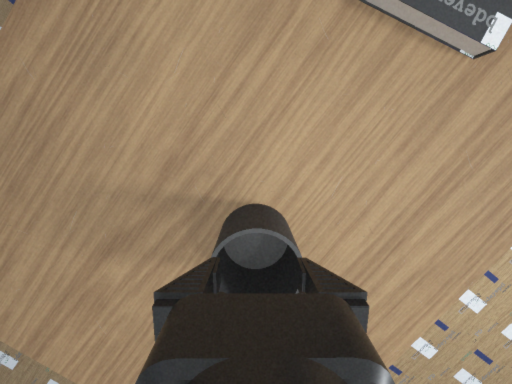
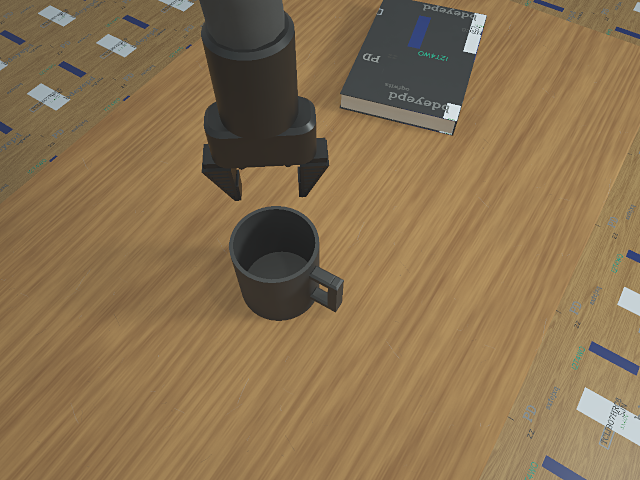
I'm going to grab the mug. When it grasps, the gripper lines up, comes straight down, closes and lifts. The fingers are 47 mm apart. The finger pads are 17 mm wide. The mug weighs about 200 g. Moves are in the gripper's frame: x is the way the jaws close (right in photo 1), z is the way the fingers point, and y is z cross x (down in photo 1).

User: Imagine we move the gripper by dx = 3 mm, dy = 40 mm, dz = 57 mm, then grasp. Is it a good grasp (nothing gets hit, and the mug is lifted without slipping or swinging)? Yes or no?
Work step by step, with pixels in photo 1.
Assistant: Open fingertips: (233, 278) and (287, 278)
Their height above the table: 62 mm
Way in: a finger hits the mug at (290, 299).
Answer: No

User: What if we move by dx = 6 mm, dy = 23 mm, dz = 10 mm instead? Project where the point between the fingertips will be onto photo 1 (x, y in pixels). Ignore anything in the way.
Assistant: (266, 294)

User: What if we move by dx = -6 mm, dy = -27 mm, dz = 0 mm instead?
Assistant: (249, 229)

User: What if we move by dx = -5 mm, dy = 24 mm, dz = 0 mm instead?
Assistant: (250, 305)

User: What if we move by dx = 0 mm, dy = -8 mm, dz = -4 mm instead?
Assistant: (258, 260)

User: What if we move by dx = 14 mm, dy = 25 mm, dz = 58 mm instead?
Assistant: (272, 262)

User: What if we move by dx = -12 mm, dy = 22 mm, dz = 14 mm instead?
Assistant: (239, 289)

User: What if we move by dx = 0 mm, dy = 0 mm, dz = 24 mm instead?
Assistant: (257, 253)

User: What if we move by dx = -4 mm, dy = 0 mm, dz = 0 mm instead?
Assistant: (251, 270)
